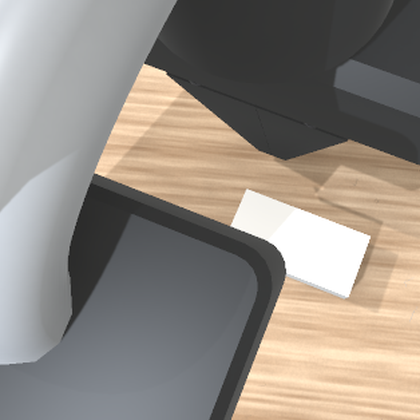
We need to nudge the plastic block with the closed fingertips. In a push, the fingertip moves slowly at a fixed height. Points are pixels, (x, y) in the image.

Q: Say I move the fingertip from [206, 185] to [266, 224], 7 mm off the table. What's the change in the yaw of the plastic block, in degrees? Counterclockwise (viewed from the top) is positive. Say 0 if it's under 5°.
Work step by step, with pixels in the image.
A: In the image, it goes mostly right.
The center of mass is at [296, 244].
The push's line passes through the center of mass.
Pushing right, through the center of mass, slides it with almost no turn.
Answer: 0
